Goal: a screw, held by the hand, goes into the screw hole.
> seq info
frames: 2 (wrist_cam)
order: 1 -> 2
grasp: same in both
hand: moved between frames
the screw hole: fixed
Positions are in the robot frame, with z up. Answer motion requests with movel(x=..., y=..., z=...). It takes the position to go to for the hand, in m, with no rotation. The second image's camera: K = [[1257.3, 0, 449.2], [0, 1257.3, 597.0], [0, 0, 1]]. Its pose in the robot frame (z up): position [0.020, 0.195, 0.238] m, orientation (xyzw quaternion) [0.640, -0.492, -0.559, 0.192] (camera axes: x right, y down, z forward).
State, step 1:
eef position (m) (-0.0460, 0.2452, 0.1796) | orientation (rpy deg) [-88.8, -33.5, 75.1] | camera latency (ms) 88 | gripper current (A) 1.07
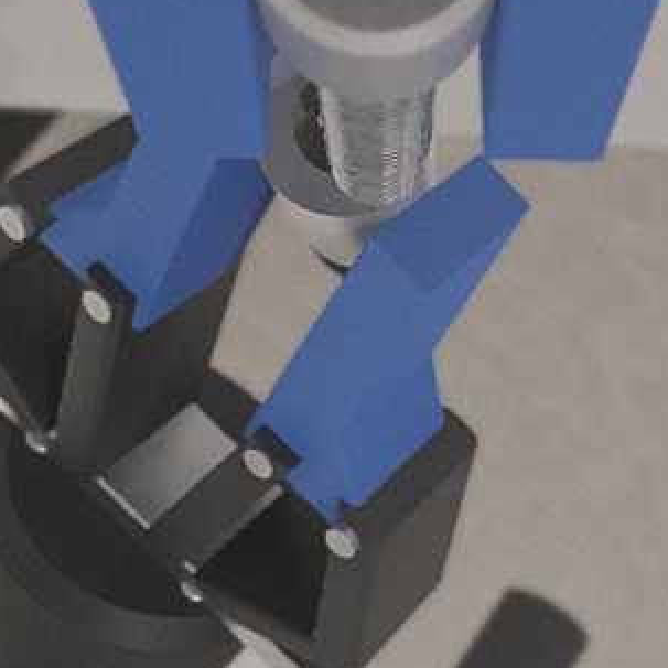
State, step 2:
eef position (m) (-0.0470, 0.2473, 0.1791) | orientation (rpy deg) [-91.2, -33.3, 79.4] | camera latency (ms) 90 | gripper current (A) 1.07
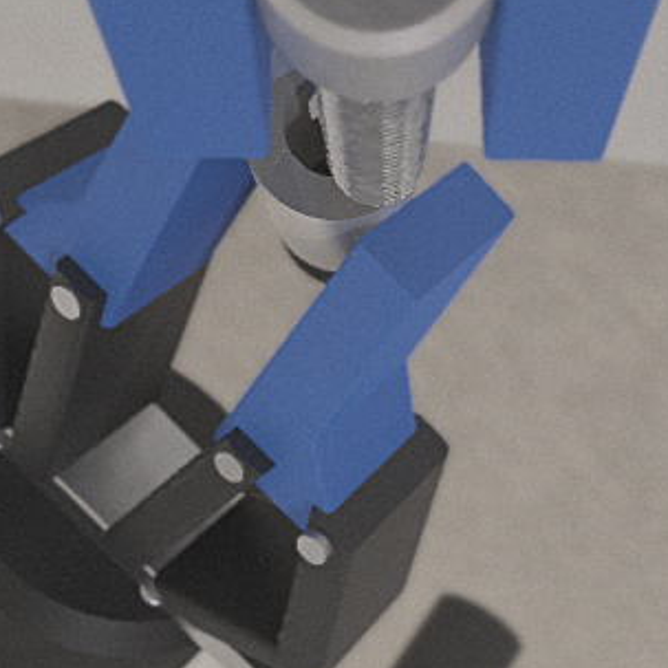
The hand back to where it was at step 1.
movel(x=-0.0460, y=0.2452, z=0.1796)
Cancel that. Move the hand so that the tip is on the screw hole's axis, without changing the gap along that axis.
movel(x=-0.0446, y=0.2523, z=0.1788)
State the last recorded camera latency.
90 ms
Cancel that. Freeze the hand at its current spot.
movel(x=-0.0470, y=0.2473, z=0.1791)
